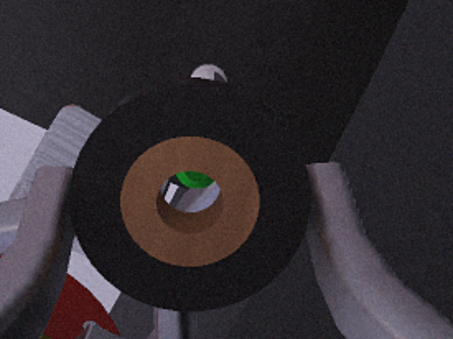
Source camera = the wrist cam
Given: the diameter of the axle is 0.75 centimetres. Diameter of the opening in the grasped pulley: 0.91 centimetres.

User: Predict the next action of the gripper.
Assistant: Move the grasped pulley 0.6 mm right. Then push it straight on.
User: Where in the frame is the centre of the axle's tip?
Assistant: [196, 169]
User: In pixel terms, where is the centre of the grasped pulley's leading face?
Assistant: [190, 183]
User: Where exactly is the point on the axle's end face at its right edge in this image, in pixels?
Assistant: [209, 169]
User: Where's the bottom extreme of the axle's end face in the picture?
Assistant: [196, 181]
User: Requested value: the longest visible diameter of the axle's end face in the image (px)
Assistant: 25 px
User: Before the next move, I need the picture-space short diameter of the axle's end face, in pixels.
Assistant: 24 px
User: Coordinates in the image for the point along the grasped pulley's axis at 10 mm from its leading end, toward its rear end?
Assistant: [189, 200]
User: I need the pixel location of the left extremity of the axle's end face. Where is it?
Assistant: [184, 169]
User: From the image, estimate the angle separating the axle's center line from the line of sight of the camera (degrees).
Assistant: 13 deg
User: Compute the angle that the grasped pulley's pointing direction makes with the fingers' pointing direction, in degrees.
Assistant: 22 deg
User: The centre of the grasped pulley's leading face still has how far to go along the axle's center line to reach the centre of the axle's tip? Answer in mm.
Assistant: Unclear from nearly end-on: probably 2 to 16 mm. A side view would help.
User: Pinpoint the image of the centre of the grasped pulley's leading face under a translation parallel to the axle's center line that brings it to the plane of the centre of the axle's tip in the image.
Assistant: [192, 168]
